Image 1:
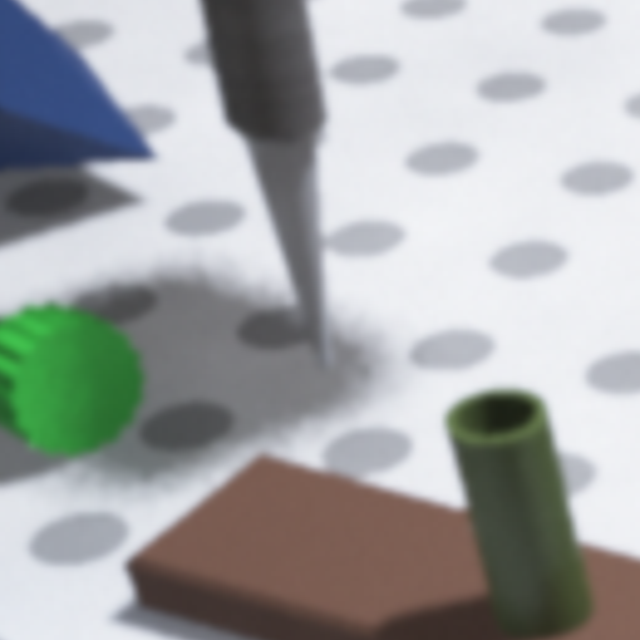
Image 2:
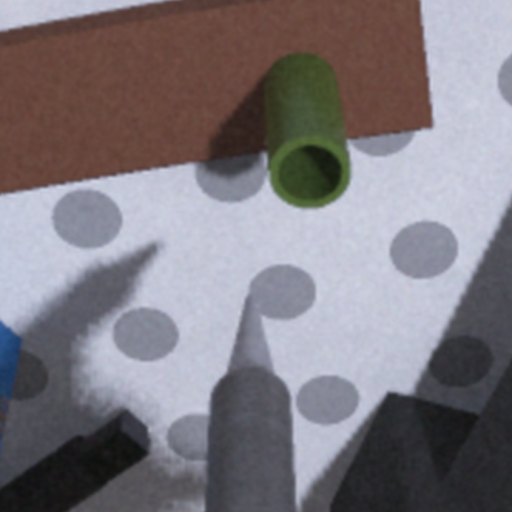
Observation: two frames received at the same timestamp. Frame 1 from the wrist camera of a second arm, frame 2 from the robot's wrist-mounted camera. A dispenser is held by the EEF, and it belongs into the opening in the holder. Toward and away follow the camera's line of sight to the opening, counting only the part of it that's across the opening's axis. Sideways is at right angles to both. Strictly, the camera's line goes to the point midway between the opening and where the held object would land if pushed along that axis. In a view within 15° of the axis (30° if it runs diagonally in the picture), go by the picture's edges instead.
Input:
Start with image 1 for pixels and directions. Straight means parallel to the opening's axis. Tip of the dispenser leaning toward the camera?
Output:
Yes

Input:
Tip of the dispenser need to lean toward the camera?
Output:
No

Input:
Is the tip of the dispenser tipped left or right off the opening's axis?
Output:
Left

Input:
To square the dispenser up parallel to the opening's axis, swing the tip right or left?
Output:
Right

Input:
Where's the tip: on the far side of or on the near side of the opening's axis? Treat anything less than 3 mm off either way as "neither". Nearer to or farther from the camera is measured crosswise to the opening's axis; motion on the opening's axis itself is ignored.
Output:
neither
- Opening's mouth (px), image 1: (496,414)
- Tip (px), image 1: (324,365)
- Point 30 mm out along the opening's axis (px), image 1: (434,168)
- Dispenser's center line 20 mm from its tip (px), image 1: (289,184)
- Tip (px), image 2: (250,298)
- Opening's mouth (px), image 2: (310,173)
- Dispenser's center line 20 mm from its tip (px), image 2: (250,373)
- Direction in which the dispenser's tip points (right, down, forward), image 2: [0.00, -0.55, 0.84]
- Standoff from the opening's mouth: 11 mm
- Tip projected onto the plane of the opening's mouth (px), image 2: (249,255)
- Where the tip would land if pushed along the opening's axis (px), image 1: (350,449)

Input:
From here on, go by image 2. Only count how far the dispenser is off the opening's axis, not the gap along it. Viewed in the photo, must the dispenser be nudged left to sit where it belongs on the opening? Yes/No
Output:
No

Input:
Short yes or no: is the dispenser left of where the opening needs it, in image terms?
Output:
Yes
